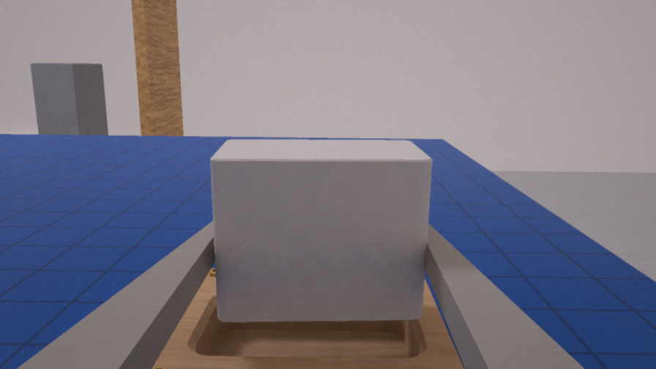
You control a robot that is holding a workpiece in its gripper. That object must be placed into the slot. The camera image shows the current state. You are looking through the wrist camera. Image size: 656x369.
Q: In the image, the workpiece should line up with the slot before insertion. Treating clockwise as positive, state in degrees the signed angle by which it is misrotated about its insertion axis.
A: -3°

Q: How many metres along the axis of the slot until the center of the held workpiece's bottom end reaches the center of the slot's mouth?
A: 0.0080 m

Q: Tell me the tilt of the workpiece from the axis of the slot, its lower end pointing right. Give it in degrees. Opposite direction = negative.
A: 0

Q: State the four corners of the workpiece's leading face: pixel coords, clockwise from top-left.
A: (233, 276), (402, 275), (422, 320), (218, 322)

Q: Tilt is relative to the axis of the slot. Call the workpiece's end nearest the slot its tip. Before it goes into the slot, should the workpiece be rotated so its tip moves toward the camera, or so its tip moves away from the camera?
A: It should be rotated so its tip moves toward the camera.

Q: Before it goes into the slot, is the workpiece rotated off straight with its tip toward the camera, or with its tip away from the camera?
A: It's rotated with its tip away from the camera.

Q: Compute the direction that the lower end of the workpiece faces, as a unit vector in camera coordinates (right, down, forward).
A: [-0.01, 0.97, 0.25]

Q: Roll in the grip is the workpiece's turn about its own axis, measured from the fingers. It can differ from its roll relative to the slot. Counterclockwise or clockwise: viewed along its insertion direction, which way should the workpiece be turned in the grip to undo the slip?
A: It should be turned clockwise in the grip.

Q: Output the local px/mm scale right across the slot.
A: 3.2

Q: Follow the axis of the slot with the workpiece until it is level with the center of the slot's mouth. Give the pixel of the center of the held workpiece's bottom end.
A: (319, 320)

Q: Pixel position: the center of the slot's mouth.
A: (309, 320)

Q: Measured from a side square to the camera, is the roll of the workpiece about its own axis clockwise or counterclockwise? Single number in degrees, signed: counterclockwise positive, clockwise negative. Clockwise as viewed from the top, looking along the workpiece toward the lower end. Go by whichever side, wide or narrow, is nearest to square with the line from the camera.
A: 2

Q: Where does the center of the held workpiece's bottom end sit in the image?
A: (319, 296)

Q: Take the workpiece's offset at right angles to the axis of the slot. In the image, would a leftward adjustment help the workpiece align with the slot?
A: Yes

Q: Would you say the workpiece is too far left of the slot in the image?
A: No
